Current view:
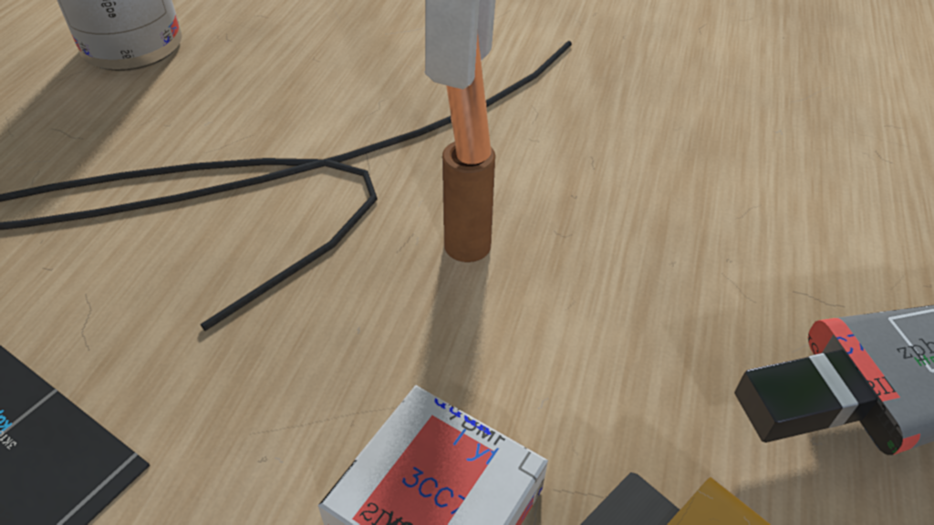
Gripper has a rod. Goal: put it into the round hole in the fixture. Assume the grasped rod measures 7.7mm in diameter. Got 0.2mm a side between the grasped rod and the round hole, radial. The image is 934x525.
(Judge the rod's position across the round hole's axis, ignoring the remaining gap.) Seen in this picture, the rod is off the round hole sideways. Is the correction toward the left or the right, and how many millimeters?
Toward the left, 1.1 mm
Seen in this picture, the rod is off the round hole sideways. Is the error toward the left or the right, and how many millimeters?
Toward the right, 1.1 mm
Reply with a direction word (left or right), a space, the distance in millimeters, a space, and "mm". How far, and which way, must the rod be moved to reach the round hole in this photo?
left 1.1 mm
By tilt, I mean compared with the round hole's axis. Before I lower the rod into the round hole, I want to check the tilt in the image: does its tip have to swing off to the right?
No
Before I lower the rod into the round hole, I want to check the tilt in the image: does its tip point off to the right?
Yes
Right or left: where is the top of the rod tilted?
left
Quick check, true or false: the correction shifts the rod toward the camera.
False
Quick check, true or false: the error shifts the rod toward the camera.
True
